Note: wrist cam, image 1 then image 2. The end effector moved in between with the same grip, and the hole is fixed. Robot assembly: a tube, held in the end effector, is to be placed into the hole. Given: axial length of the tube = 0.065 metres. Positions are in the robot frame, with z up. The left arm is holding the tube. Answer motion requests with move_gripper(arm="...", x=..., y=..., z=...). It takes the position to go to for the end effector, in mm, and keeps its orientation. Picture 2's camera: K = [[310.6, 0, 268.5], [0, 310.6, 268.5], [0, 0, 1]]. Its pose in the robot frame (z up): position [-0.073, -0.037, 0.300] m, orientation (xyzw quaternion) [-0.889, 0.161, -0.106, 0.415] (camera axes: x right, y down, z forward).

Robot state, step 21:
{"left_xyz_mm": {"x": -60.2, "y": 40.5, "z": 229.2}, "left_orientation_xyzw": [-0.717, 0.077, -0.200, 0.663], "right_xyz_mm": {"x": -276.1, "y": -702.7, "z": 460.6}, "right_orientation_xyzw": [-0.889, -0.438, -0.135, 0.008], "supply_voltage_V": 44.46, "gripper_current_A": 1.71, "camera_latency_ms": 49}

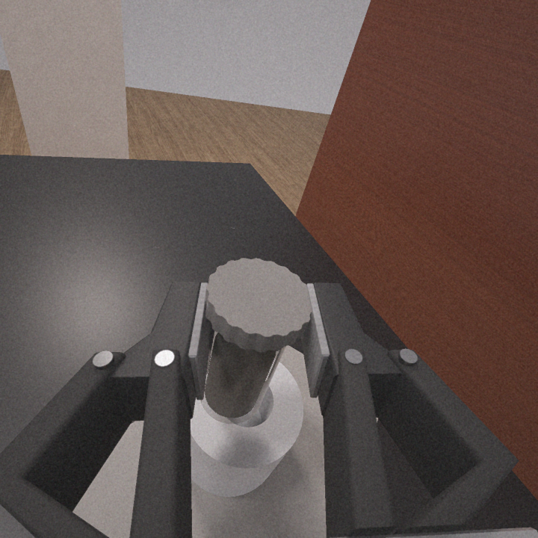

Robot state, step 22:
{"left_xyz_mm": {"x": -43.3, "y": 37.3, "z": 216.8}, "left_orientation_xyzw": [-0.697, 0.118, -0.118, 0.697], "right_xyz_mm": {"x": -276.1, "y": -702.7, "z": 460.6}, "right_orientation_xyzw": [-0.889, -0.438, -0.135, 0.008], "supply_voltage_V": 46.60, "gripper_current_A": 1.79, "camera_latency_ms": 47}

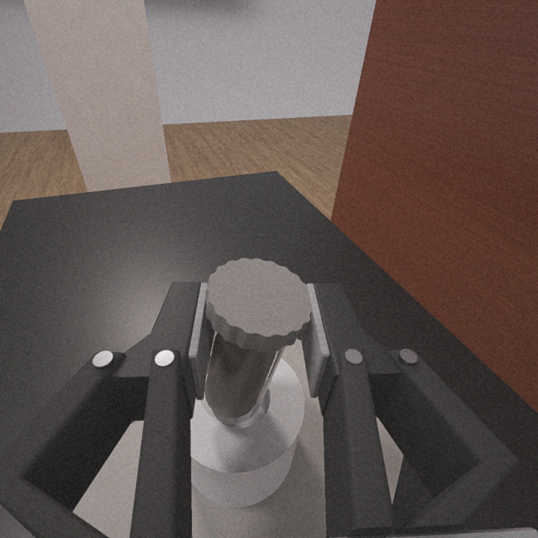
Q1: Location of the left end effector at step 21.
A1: {"x": -60.2, "y": 40.5, "z": 229.2}
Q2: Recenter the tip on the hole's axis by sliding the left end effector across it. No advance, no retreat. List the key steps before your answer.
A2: Now at {"x": -43.3, "y": 37.3, "z": 216.8}
Move by {"x": 5.2, "y": 2.6, "z": 0.0}
x: -43.3 + 5.2 = -38.1
y: 37.3 + 2.6 = 39.9
z: 216.8 + 0.0 = 216.8
So: move_gripper(arm="left", x=-38.1, y=39.9, z=216.8)
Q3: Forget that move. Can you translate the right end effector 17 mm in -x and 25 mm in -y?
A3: move_gripper(arm="right", x=-293.1, y=-727.7, z=460.6)
